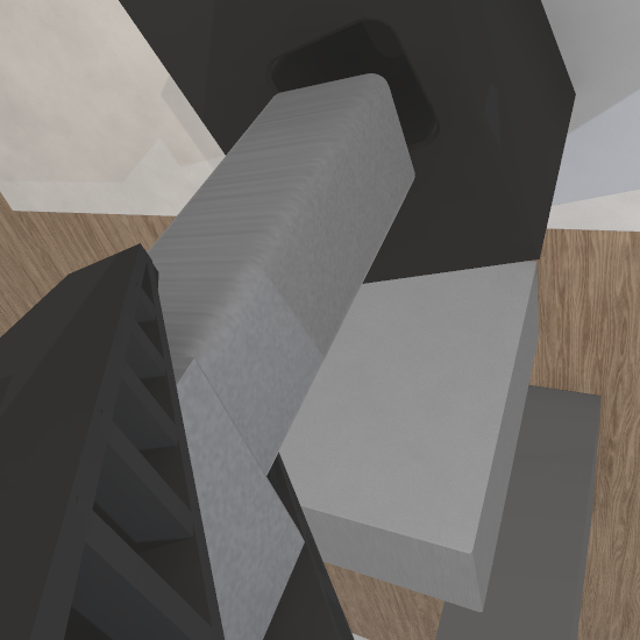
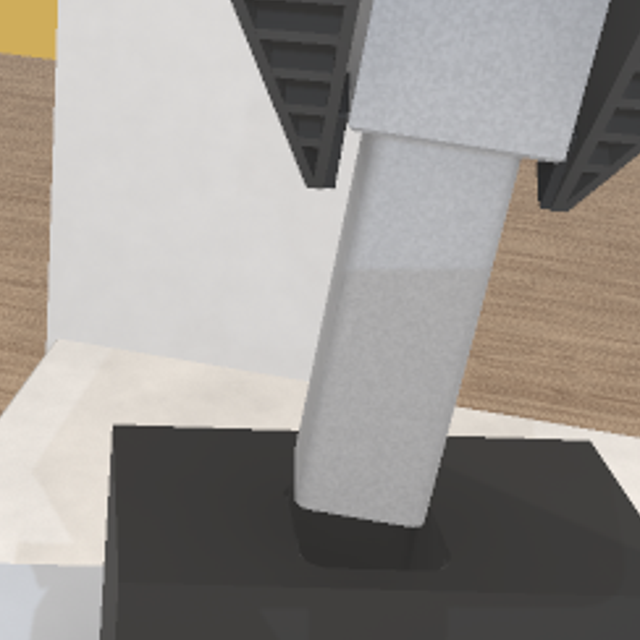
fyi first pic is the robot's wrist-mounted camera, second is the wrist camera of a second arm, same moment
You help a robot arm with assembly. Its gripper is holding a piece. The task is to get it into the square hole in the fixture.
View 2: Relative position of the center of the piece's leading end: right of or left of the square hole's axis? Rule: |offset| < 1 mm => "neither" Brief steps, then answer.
Tip at [357, 483], square hole at [364, 524]
Gap along the axis ≈ 10.8 mm
Pushed straight in, it lands at [350, 524]
Its miss has a component of 13.4 px left
Scale that way ≈ 4.55 px/mm
Offset = 13.4 / 4.55 = 2.9 mm
Answer: Left
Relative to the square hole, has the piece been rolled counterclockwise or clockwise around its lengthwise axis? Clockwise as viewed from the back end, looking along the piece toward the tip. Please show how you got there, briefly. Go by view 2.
Across its tip, its midline runs from [294, 473] to [420, 494]
Matched to the square hole, that would run from [295, 478] to [418, 489]
So it's rolled about 9° clockwise
Answer: Clockwise
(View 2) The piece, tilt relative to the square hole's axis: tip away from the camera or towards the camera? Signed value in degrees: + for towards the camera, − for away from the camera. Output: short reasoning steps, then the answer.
If it were straight, the piece would be seen about 58° from end-on
It's seen about 60° from end-on
Its back end leans 60 - 58 = 2° away from the camera, so its tip points towards the camera
Answer: 2
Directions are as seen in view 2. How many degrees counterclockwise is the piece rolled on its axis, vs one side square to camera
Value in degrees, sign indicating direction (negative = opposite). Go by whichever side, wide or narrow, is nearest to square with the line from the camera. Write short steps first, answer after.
Across its tip, its midline runs from [294, 473] to [420, 494]
Square to the camera, that would run from [295, 468] to [420, 499]
So it's rolled about 9° counterclockwise
Answer: 9
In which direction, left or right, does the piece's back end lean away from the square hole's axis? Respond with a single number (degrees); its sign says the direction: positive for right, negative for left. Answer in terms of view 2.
4
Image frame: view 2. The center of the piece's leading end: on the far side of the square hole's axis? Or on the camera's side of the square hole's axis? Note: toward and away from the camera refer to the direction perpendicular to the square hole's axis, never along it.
Camera's side
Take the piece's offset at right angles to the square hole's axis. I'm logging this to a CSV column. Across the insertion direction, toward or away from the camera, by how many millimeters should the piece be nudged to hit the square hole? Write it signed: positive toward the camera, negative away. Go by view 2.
-0.9
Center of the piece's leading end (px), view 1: [341, 139]
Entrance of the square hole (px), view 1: [349, 101]
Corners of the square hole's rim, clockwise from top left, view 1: [261, 67], [381, 13], [443, 137], [324, 171]
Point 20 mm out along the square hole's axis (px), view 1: [321, 153]
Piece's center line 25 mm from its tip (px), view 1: [299, 205]
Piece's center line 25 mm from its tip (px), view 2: [380, 384]
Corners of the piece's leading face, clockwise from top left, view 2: [295, 441], [415, 462], [425, 529], [294, 507]
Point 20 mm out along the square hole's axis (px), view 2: [377, 448]
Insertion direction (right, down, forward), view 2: [-0.06, 0.90, 0.44]
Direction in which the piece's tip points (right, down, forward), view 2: [-0.13, 0.89, 0.43]
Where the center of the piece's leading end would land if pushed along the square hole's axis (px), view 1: [356, 112]
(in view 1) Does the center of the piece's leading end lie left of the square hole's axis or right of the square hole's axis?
Right
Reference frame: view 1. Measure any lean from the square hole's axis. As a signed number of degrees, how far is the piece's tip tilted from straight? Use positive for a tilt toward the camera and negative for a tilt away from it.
-2°
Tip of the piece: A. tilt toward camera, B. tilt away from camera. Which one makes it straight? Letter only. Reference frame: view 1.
A
